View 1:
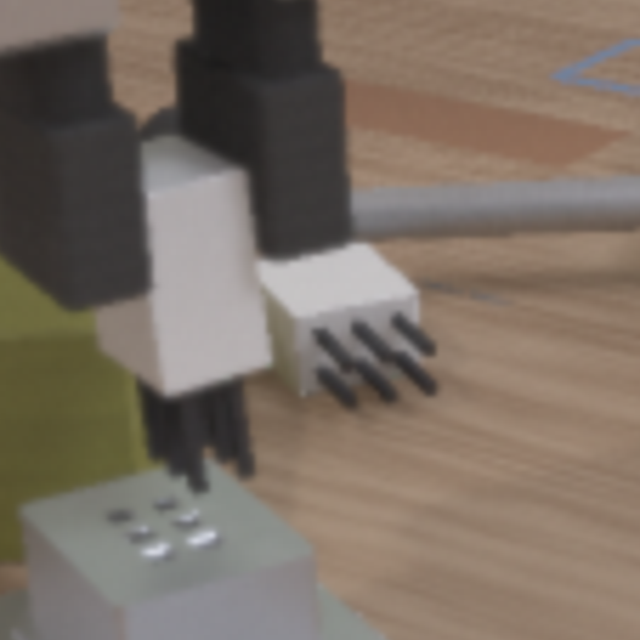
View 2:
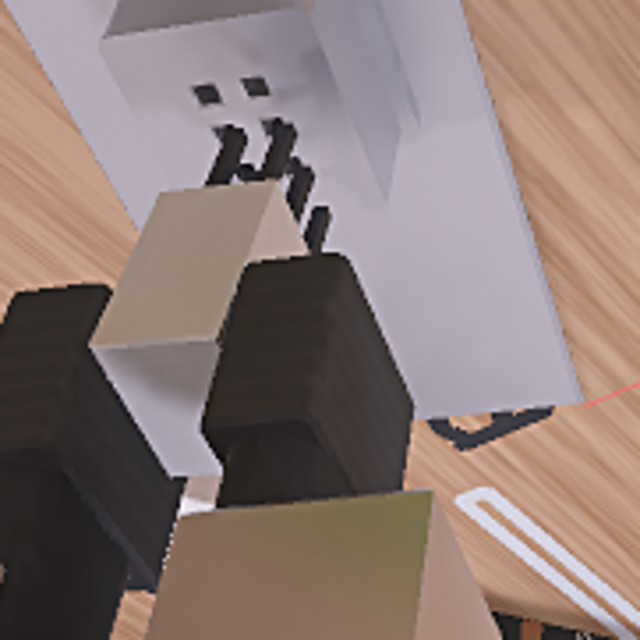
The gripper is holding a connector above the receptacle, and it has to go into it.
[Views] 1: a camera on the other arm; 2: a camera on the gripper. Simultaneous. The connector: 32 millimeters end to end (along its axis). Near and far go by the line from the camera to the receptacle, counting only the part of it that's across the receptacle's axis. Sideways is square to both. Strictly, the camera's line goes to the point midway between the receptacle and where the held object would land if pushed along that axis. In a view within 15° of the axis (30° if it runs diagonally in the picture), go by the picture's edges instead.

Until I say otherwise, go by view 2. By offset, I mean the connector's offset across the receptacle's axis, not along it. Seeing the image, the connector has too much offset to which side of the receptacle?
The right
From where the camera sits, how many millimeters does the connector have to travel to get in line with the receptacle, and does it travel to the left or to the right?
4 mm, to the left
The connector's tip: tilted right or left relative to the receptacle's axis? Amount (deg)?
3.6° right
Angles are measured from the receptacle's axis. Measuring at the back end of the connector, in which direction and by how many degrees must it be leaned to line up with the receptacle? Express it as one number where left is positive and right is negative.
-3.6°
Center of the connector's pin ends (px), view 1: x=201, y=467
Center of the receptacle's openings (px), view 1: x=164, y=528
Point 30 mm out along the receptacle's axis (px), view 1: x=137, y=246
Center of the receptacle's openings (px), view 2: x=249, y=133
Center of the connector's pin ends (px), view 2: x=281, y=174
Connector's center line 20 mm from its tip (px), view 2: x=228, y=315
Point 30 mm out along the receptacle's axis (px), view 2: x=182, y=354
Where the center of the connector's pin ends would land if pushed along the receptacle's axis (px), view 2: x=292, y=135
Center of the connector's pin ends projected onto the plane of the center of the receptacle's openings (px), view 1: x=206, y=522
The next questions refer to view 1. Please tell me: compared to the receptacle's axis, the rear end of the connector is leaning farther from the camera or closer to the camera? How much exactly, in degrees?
2.0° farther
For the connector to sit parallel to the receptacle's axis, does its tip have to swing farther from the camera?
Yes
